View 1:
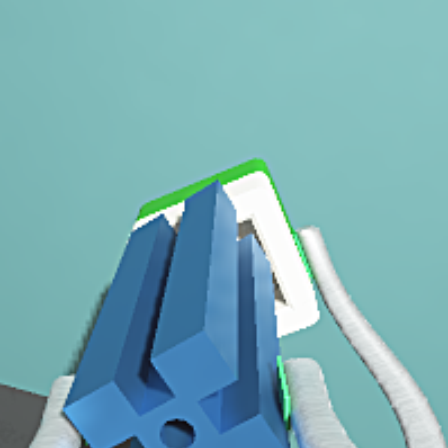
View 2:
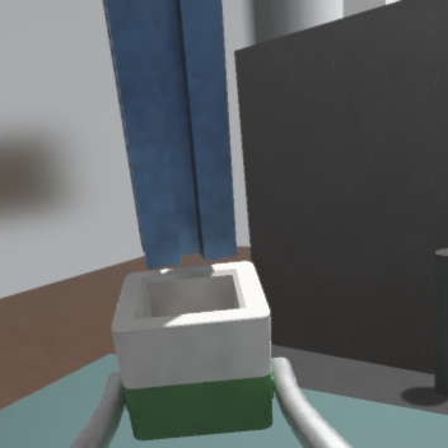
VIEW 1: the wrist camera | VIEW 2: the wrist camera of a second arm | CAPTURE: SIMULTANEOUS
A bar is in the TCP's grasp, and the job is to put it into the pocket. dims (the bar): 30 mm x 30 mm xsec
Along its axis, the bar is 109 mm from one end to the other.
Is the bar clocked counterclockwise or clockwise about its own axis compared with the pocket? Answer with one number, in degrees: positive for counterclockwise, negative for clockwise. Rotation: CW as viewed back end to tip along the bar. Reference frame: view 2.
+8.9
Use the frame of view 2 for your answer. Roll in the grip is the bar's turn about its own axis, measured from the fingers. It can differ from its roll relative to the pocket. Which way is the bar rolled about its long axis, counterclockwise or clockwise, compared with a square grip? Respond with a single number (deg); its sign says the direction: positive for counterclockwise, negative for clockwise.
+27.6
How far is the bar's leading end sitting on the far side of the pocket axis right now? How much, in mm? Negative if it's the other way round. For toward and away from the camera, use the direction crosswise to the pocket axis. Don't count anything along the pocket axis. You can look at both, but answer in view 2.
+16.0
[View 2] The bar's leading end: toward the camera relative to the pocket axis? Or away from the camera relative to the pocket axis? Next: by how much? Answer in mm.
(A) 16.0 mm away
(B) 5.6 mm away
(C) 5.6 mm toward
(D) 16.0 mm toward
A
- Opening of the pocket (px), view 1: (223, 282)
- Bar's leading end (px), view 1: (201, 247)
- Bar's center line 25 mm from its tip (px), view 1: (197, 276)
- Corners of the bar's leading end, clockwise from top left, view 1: (131, 231), (218, 179), (270, 263), (186, 311)
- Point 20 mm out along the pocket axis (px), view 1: (222, 306)
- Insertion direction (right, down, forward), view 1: [0.05, -0.37, 0.93]
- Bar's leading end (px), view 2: (185, 249)
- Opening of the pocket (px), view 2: (189, 291)
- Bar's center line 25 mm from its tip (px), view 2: (177, 176)
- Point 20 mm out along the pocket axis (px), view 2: (182, 233)
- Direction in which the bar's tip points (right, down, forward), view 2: [0.09, 0.87, 0.49]
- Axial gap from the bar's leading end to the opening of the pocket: 9.6 mm
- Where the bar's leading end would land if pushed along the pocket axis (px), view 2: (188, 274)
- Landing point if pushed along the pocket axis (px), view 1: (202, 237)
